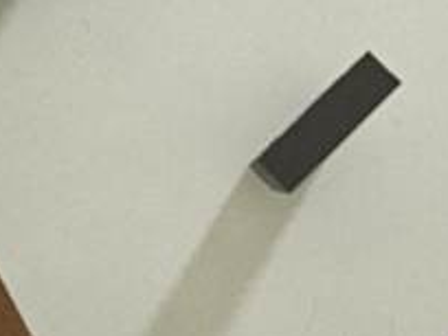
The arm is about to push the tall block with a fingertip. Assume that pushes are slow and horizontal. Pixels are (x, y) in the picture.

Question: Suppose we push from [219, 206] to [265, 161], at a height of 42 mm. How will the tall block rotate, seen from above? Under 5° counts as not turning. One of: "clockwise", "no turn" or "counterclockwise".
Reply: no turn
